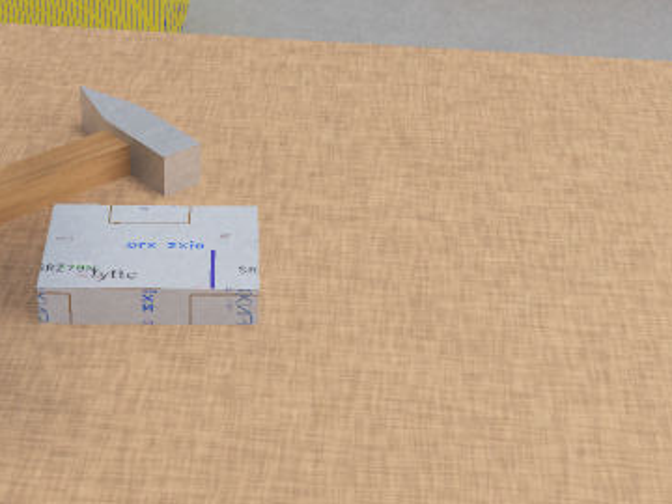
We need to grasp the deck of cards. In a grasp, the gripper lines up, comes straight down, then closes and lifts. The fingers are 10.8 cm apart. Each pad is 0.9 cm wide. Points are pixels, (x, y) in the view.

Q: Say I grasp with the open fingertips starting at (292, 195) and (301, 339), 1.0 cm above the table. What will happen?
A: The fingers miss it, and close on air.
